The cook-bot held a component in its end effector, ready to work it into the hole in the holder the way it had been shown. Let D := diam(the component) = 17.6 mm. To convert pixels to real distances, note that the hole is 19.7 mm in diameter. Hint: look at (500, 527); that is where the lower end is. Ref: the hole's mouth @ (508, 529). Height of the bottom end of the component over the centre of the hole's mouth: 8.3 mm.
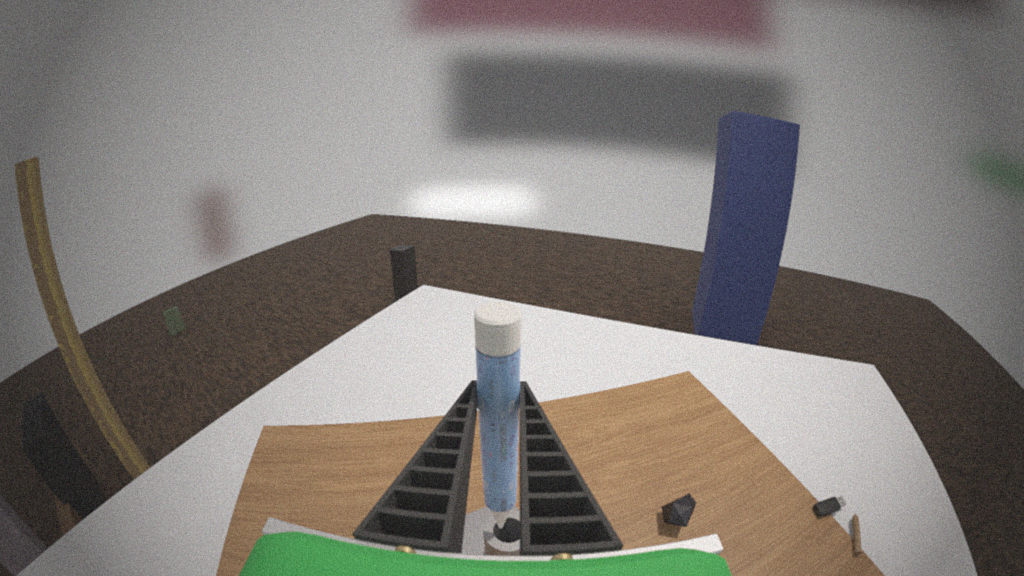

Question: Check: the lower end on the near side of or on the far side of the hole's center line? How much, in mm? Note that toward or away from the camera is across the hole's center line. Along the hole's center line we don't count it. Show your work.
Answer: Lower end at (500, 527), hole at (508, 529)
Gap along the axis ≈ 8.3 mm
Pushed straight in, it lands at (500, 533)
Its miss has a component of 3.5 px to the near side
Scale that way ≈ 1.3 px/mm
Offset = 3.5 / 1.3 = 2.7 mm
=> 2.7 mm to the near side
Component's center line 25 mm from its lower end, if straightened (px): (500, 506)
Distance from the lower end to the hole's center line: 5.5 mm
